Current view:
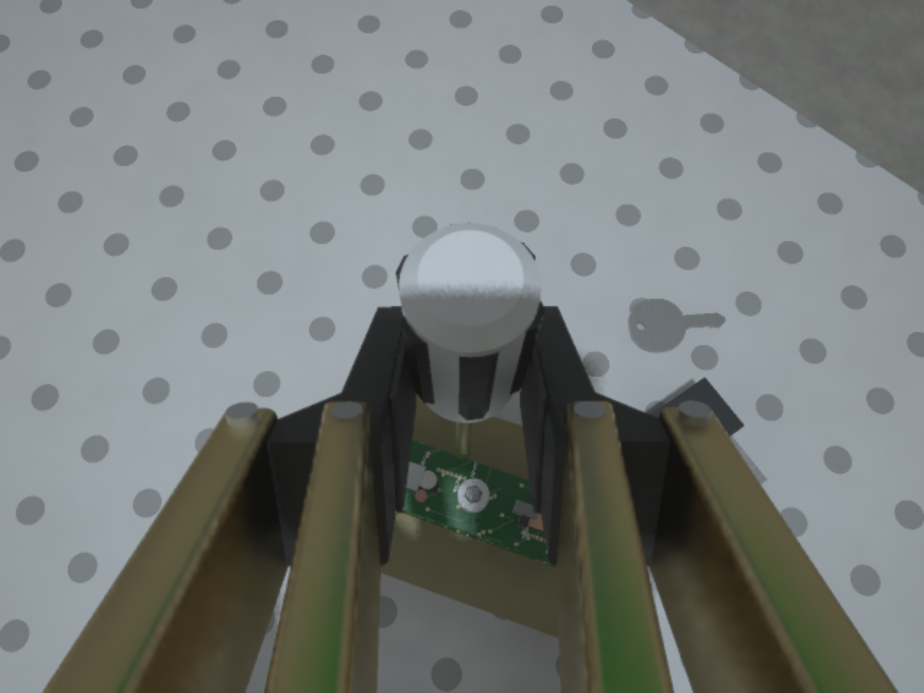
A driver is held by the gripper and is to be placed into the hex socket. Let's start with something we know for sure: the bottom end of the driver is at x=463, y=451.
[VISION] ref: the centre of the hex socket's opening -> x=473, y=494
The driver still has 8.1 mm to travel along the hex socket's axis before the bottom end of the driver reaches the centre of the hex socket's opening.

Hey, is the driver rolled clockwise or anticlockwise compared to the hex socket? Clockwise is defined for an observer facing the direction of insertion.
Anticlockwise
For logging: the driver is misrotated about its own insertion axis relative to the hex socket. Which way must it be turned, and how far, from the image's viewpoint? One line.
clockwise 19.1 degrees
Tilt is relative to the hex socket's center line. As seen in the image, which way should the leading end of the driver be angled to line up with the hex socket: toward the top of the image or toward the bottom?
top
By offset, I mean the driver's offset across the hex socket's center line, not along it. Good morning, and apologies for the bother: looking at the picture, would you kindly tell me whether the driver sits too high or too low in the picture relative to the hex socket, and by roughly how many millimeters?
Too high, by 13 mm
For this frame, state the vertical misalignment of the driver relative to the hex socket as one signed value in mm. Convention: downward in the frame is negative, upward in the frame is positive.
+13 mm
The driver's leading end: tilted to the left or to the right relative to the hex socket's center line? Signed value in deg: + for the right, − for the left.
-0.9
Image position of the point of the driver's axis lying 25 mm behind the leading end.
x=463, y=435
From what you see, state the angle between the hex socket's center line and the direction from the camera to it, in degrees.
6.2
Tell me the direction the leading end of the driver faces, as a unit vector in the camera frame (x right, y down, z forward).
[-0.01, 0.34, 0.94]
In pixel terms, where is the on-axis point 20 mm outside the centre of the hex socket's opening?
x=473, y=487
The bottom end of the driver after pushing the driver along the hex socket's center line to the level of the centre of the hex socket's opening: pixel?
x=463, y=455
